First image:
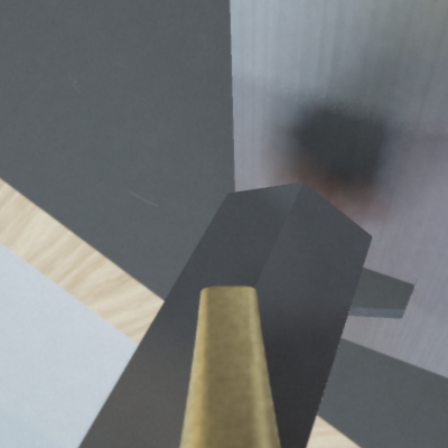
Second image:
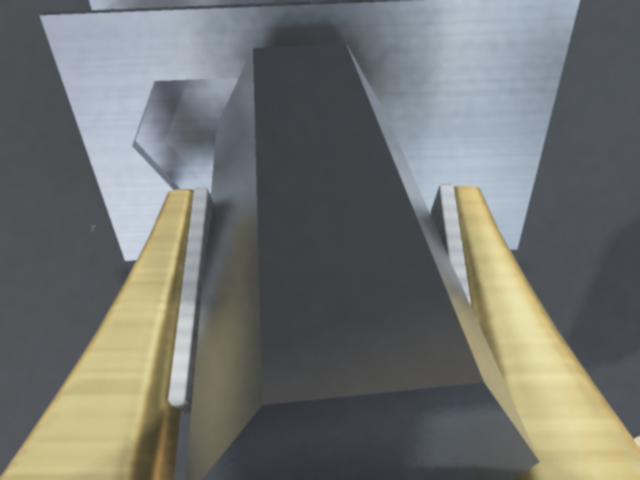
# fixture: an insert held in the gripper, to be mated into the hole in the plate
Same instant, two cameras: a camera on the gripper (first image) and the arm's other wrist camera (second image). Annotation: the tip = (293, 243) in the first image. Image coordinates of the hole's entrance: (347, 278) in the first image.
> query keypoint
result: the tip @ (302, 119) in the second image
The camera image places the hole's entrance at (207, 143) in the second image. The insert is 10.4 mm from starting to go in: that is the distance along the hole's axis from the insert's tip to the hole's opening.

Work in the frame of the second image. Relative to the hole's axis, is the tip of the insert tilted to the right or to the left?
left
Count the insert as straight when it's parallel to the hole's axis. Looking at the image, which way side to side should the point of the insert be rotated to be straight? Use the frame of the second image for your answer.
Right
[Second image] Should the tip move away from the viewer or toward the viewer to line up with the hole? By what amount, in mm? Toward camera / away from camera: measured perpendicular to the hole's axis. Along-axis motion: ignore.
away, 15.1 mm
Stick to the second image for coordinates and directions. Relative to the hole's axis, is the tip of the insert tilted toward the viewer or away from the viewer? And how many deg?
toward, 0.9 degrees
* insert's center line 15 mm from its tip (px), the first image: (265, 307)
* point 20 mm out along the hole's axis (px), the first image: (314, 359)
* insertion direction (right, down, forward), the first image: [0.41, -0.72, 0.57]
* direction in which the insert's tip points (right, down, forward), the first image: [0.36, -0.66, 0.66]
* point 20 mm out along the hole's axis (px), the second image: (186, 198)
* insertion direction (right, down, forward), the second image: [0.00, -0.61, 0.79]
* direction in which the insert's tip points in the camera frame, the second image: [-0.11, -0.65, 0.76]
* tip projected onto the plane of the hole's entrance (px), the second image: (304, 95)
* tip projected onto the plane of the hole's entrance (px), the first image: (313, 202)
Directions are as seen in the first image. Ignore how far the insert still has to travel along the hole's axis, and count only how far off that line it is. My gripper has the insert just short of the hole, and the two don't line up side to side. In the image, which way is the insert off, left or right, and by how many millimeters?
Left, 11.9 mm
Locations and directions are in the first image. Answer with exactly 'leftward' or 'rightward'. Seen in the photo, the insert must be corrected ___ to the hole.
rightward
